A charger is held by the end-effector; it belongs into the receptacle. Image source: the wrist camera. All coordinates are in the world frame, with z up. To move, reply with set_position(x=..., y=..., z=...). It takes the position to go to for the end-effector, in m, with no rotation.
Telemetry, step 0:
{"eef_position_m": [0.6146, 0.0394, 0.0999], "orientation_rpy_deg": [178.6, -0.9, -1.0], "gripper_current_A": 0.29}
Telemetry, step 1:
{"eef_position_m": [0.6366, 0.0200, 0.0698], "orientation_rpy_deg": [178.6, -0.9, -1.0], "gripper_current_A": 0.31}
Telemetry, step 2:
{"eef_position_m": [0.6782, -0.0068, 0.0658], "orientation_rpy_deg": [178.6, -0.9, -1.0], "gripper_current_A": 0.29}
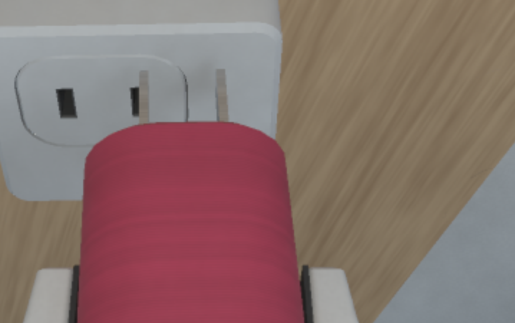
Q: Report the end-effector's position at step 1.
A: [0.6366, 0.0200, 0.0698]
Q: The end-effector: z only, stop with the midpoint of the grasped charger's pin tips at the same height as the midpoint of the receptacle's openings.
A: set_position(x=0.6782, y=-0.0068, z=0.0637)
